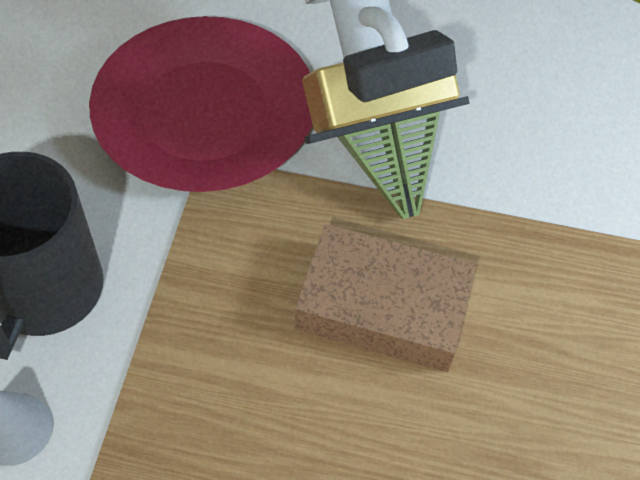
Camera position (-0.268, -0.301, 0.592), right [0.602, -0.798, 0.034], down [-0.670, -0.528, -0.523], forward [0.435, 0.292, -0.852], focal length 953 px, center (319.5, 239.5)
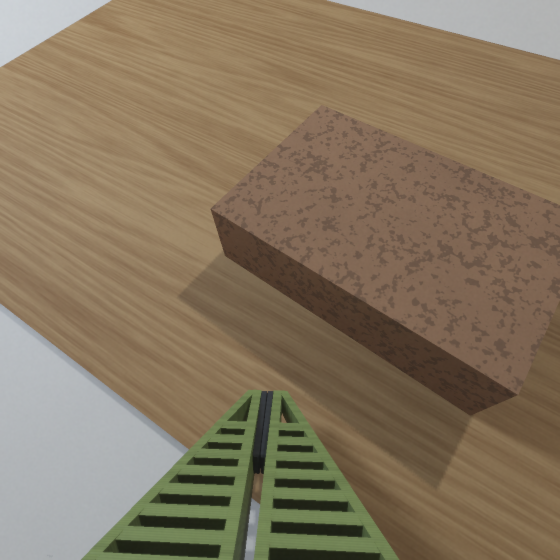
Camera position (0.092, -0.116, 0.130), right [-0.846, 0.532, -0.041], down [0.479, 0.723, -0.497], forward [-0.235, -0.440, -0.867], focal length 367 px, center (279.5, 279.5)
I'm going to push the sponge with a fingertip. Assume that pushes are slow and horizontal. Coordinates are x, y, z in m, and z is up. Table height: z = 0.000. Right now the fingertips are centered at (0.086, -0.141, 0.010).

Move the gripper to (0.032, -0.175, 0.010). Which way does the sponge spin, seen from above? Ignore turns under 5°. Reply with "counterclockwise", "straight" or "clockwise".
clockwise

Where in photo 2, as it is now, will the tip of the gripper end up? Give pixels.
(340, 247)

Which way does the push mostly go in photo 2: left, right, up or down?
up

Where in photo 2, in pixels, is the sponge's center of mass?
(386, 240)

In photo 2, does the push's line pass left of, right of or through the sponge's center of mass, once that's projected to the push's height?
Left of it

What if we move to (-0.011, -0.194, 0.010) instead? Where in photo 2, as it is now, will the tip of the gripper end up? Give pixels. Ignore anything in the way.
(393, 175)

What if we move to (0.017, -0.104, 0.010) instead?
(515, 379)
